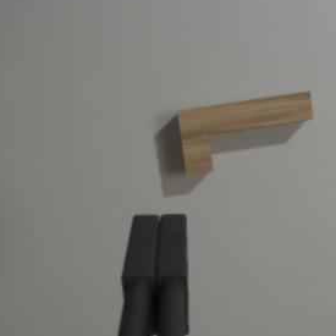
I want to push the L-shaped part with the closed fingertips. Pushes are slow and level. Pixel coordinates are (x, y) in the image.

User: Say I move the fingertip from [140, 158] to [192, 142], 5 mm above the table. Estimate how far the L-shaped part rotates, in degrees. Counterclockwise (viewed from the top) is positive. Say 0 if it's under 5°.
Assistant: 0
